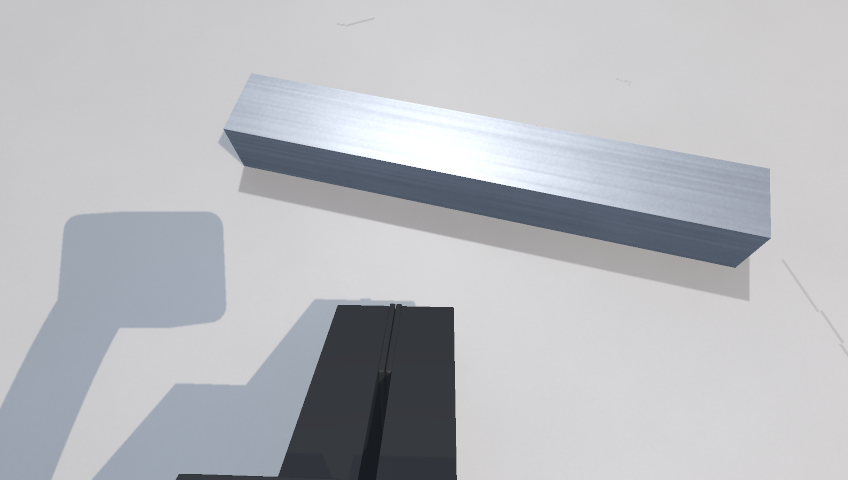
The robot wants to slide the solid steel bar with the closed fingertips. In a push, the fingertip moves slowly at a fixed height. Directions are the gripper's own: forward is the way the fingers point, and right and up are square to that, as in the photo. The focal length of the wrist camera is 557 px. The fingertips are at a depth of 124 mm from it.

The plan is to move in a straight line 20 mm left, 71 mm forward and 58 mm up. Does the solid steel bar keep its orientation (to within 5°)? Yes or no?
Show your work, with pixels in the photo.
The push goes from (397, 345) to (345, 41).
In the photo, it goes mostly up.
The center of mass is at (484, 167). Projected to the push's height, it's at (485, 162).
The push's line passes left of the center of mass.
Pushing up, left of the center of mass, turns it clockwise.
Answer: No
